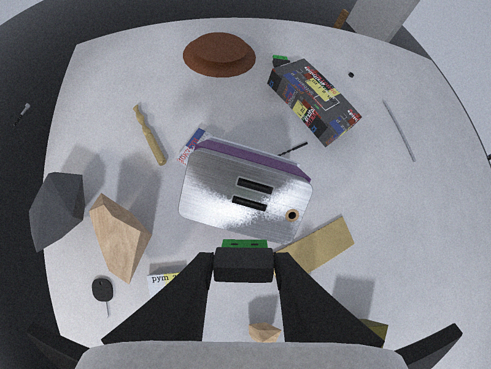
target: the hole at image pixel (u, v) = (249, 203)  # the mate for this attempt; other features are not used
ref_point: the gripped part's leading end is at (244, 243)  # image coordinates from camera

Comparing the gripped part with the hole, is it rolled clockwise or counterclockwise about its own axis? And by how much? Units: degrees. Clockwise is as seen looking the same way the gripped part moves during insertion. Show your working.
Across its leading end, its midline runs from (223, 242) to (266, 243)
Matched to the hole, that would run from (223, 237) to (265, 248)
So it's rolled about 17° counterclockwise
So: counterclockwise, 17°

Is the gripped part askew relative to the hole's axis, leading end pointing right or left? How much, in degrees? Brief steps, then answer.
Leading end at (244, 243)
20 mm back along its center line: (243, 263)
If it were straight, that would be at (244, 265)
The difference has a component of 0.7 px left
At about 2.14 px/mm, that's 0.7 / 2.14 = 0.3 mm
Its rear end leans asin(0.3 / 20) = 1° that way, so its leading end points right
So: right, 1°

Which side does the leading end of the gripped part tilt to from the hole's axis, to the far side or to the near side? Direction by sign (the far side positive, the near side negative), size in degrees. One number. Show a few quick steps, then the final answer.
If it were straight, the gripped part would be seen about 31° from end-on
It's seen about 29° from end-on
Its rear end leans 31 - 29 = 2° to the near side, so its leading end points to the far side
So: 2

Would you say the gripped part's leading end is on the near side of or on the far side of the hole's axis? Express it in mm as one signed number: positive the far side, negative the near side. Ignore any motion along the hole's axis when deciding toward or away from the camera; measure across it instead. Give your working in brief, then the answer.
Leading end at (244, 243), hole at (249, 203)
Gap along the axis ≈ 38.4 mm
Pushed straight in, it lands at (245, 214)
Its miss has a component of 11.0 px to the far side
Scale that way ≈ 1.32 px/mm
Offset = 11.0 / 1.32 = 8.3 mm
So: 8.3

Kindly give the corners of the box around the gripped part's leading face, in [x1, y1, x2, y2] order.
[223, 238, 266, 246]

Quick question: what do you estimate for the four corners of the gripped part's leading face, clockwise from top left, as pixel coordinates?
(223, 238), (266, 239), (266, 246), (223, 246)

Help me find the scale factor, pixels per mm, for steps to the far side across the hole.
1.3

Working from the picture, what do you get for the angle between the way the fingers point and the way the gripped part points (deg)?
3°

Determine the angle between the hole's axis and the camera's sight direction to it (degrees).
21°

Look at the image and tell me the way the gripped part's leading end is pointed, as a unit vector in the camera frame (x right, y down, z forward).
[0.02, -0.24, 0.97]

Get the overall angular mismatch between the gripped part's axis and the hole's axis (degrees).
2°
